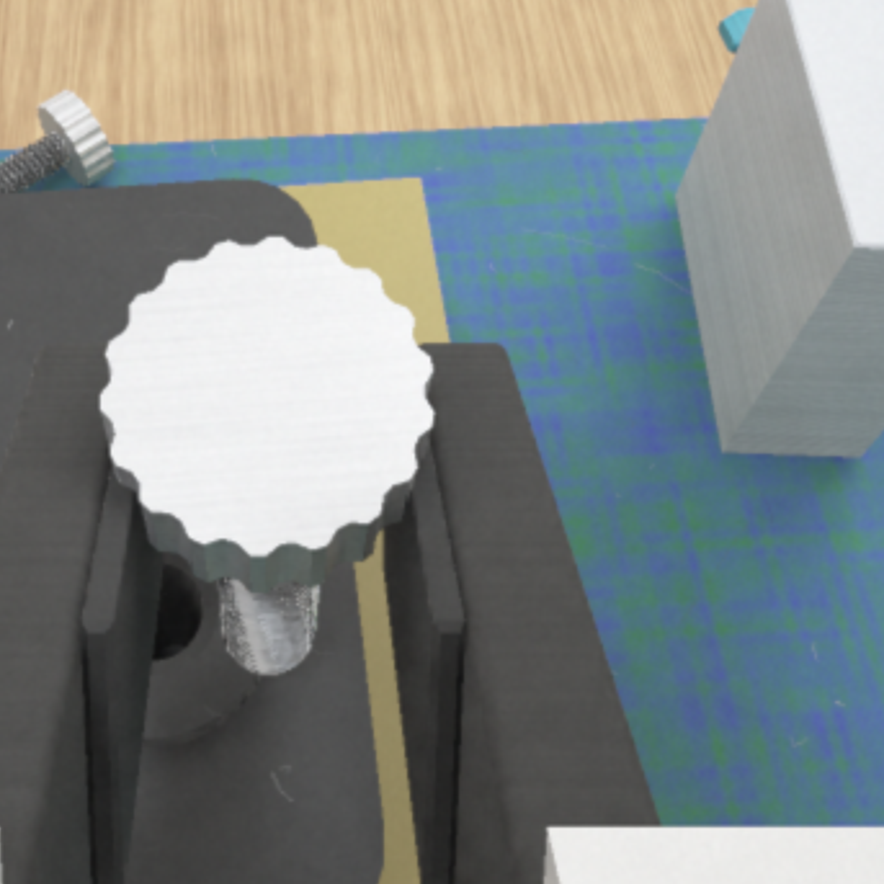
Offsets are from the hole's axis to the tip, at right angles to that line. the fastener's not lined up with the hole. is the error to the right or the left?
to the right
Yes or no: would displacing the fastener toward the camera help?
No
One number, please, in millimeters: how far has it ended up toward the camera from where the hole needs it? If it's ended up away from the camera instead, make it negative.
+6.2 mm
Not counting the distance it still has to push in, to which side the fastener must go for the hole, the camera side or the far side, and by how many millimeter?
To the far side, 6.2 mm.
